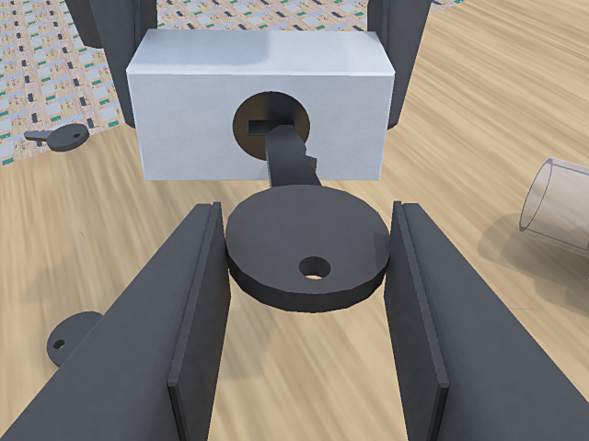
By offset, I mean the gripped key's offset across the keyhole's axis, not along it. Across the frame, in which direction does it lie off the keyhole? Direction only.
right
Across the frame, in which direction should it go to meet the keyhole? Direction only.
left
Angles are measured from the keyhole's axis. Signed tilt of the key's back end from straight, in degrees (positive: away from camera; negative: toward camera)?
+3°
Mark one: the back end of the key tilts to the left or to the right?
right
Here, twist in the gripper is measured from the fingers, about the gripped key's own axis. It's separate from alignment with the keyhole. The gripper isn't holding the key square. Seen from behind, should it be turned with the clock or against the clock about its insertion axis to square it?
It should be turned against the clock.
